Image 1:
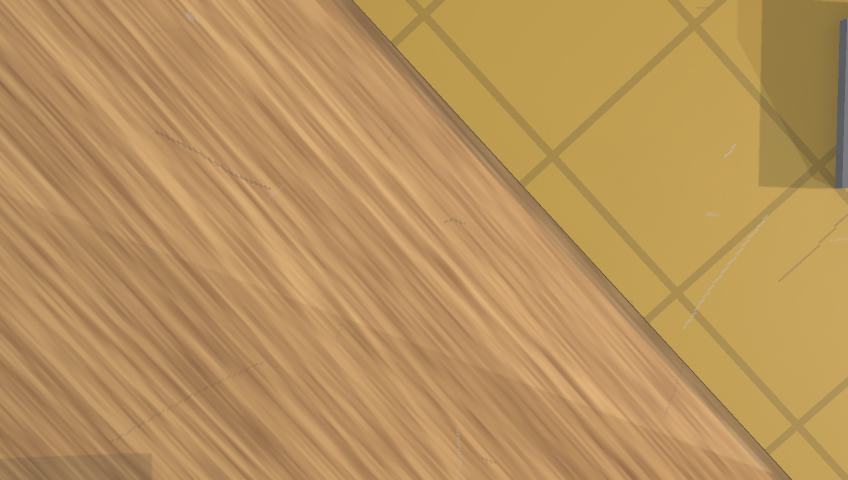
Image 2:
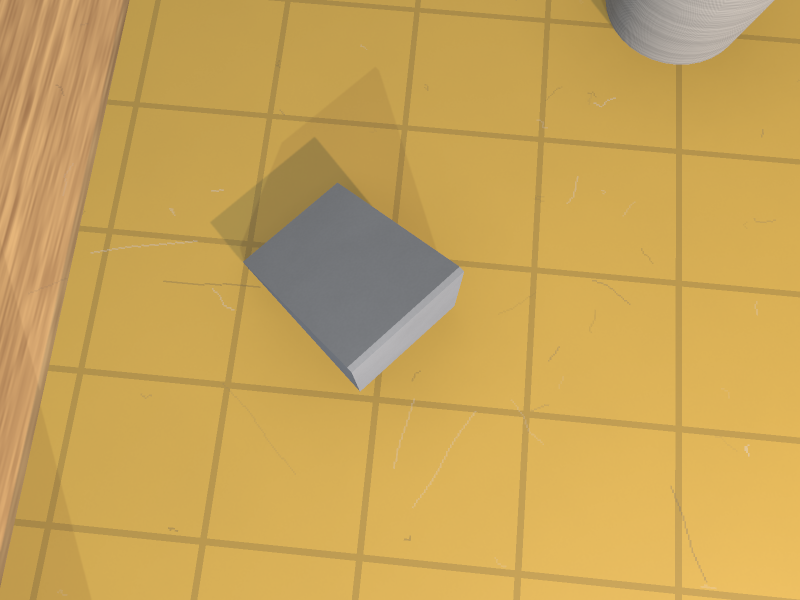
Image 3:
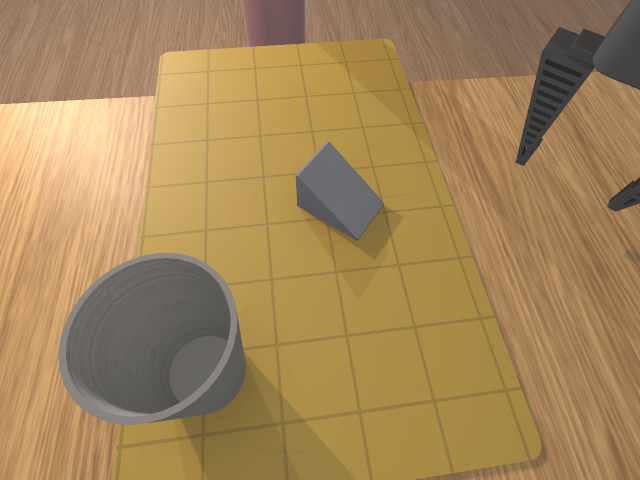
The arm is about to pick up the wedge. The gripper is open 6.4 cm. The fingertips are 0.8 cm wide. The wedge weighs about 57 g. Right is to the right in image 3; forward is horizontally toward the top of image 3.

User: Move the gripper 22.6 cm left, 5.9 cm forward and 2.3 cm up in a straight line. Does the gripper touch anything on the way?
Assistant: No
